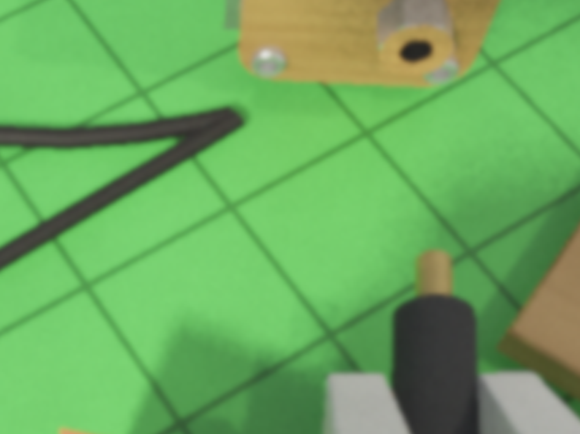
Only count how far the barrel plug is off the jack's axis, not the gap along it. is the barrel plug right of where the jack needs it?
yes
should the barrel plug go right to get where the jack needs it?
no
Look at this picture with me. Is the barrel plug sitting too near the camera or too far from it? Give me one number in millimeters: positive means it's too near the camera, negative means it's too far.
-3.0 mm
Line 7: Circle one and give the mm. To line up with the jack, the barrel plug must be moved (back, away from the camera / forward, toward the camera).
Forward, toward the camera, 3.0 mm
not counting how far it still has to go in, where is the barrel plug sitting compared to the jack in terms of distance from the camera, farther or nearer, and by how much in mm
farther, 3.0 mm
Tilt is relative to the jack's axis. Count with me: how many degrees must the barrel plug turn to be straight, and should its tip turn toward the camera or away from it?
7 degrees, toward the camera.
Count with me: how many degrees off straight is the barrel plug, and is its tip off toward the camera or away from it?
7 degrees, away from the camera.
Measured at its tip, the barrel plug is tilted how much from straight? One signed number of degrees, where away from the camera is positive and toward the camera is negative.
+7°
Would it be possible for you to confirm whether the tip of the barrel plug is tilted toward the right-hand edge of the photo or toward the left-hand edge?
It is tilted toward the right-hand edge.
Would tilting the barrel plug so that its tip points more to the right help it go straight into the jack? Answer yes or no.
no
